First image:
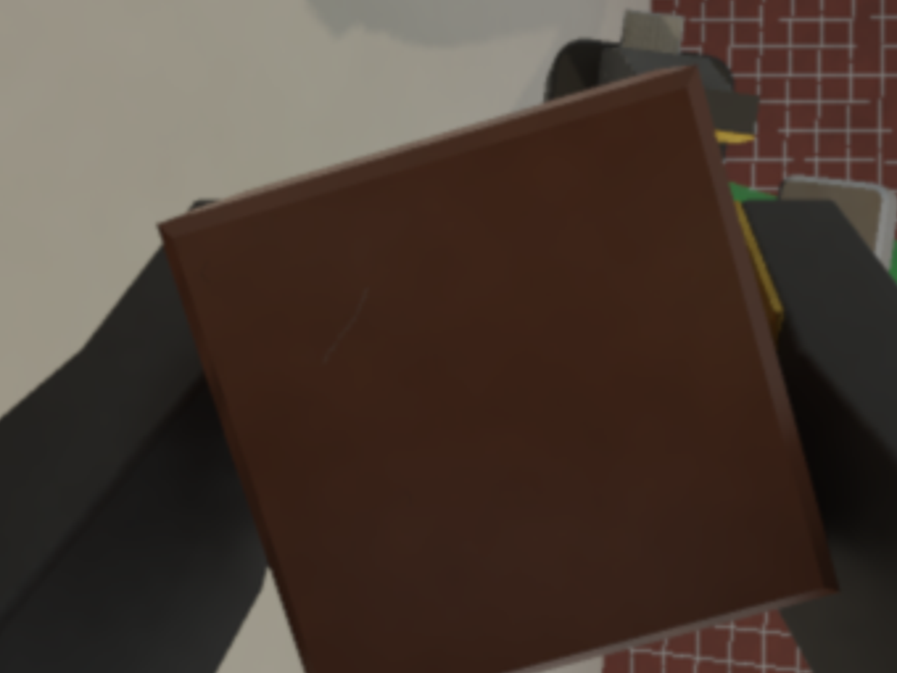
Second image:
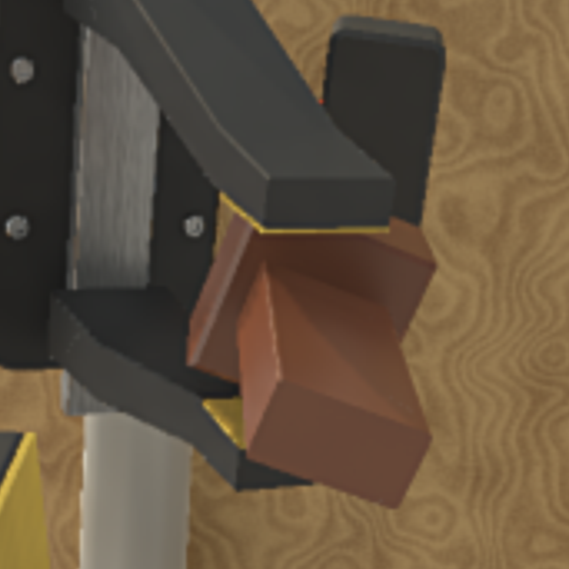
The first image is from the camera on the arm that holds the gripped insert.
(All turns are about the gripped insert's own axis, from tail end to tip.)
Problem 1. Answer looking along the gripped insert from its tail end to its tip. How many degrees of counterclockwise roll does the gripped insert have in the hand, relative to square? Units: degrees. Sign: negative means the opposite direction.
16
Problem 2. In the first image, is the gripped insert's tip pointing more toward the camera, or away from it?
away
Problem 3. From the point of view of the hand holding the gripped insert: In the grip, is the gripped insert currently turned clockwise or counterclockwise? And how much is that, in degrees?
counterclockwise, 16°
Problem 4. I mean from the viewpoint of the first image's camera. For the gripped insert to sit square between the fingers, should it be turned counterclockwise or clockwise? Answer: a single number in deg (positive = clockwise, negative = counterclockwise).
16
